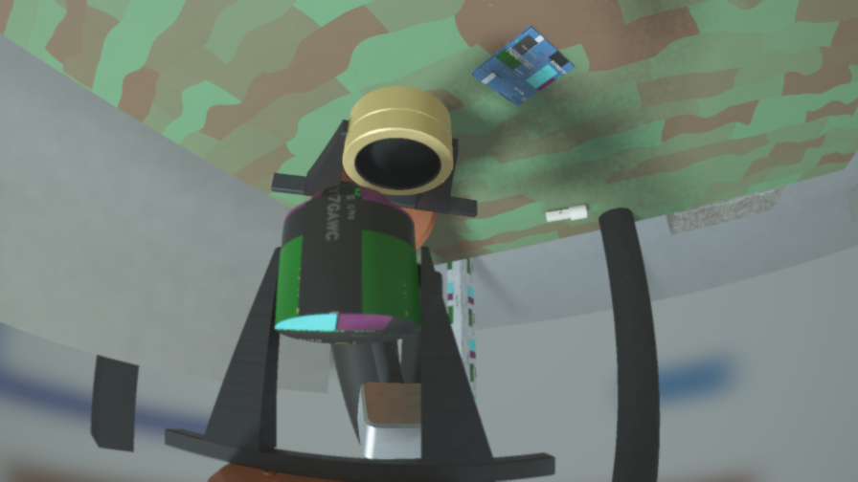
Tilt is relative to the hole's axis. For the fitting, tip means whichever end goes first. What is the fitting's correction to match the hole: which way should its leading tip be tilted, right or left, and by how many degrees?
Right, 4 degrees

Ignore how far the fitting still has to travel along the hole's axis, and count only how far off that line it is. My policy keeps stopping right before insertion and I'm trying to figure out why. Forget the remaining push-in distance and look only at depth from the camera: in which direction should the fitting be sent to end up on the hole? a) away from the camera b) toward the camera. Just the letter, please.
a

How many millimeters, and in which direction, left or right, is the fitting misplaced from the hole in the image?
17 mm, left
